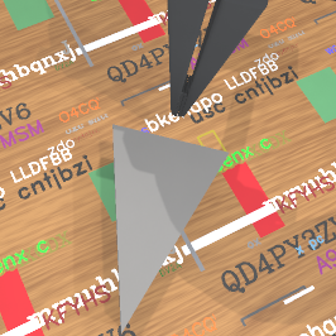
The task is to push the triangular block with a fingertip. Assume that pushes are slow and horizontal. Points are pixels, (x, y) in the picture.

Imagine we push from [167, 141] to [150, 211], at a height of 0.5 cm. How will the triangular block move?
It slides along with almost no turn.
